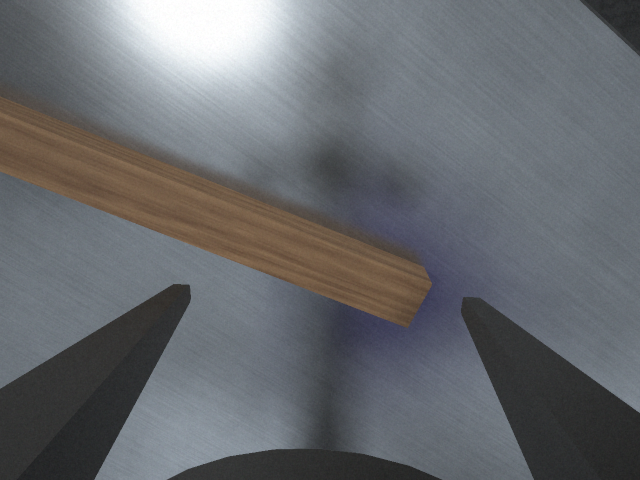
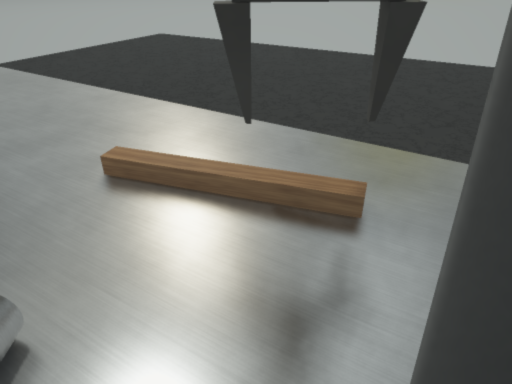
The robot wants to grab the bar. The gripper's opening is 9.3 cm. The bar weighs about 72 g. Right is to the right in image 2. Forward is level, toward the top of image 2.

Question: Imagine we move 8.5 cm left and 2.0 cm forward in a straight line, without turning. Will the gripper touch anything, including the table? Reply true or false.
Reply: false
